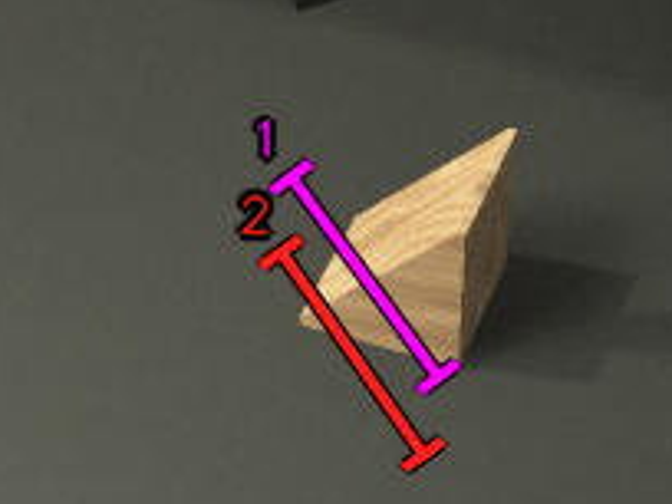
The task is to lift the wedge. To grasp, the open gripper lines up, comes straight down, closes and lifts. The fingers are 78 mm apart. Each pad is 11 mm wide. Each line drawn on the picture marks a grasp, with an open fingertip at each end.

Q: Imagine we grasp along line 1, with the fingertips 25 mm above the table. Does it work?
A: No
